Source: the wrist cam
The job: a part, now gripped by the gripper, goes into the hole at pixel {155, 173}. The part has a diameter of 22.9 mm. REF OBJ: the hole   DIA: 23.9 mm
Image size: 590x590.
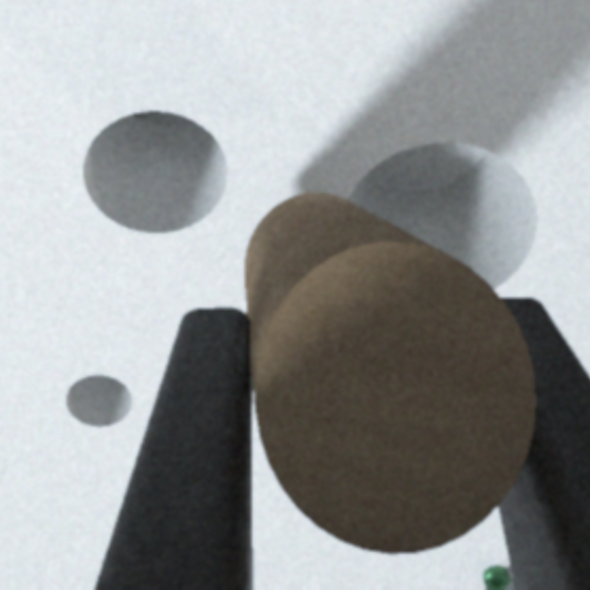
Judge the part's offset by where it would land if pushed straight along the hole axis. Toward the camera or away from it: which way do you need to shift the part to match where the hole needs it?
Toward
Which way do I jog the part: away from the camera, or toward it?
toward
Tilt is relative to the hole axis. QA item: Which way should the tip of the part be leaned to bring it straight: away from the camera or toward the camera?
The tip should be leaned 34° toward the camera.
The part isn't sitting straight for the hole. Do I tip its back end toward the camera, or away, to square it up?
Away
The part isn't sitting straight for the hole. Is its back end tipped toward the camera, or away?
Toward
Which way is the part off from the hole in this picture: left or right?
right
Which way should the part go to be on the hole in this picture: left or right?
left
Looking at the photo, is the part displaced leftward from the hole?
No
